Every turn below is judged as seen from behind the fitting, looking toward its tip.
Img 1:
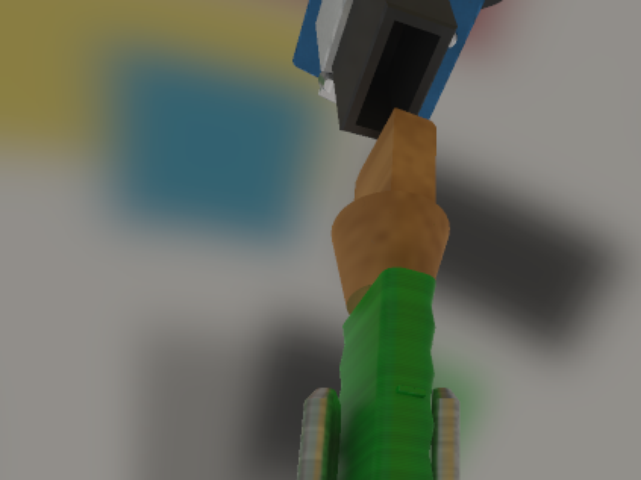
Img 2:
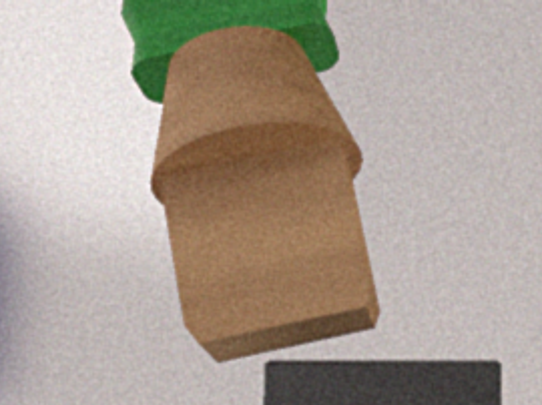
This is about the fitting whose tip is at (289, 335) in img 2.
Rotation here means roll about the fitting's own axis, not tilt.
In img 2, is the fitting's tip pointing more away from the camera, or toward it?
toward

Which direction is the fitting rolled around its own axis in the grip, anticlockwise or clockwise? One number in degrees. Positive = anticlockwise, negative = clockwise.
-26.2
